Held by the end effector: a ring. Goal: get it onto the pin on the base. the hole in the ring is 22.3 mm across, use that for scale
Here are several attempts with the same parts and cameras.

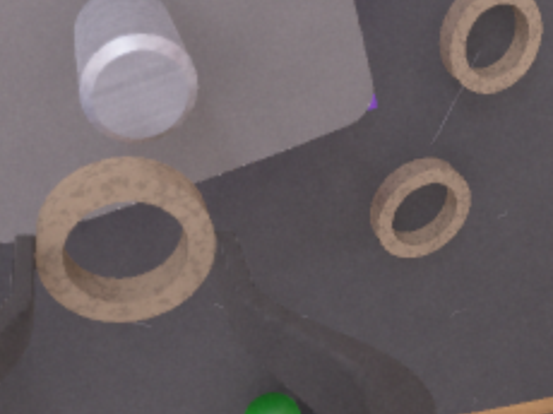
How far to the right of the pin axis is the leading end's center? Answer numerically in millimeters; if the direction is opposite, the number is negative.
-7.7
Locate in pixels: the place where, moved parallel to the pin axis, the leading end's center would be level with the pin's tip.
[122, 230]

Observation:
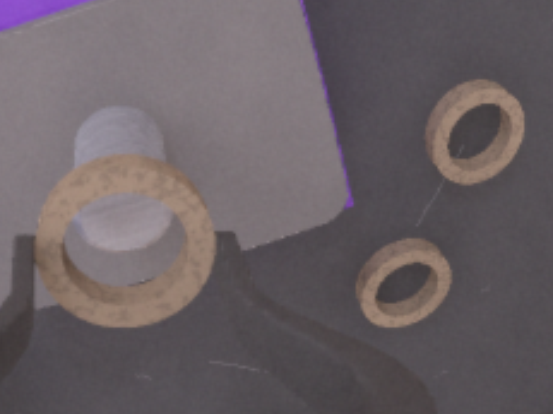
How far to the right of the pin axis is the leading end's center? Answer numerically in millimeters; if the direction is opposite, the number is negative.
0.2
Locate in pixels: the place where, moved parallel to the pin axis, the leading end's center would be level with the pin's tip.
[123, 205]

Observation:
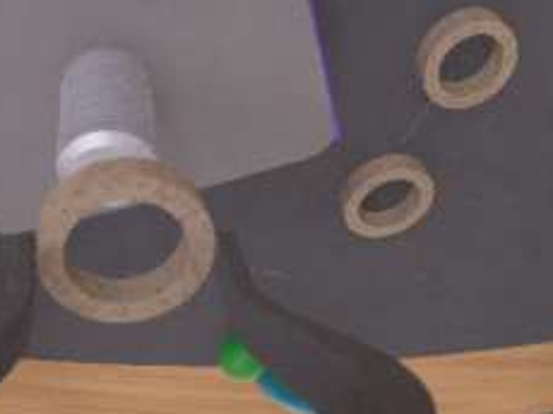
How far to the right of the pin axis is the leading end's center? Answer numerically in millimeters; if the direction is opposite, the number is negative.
2.7
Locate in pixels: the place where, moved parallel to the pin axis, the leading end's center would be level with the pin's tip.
[120, 176]
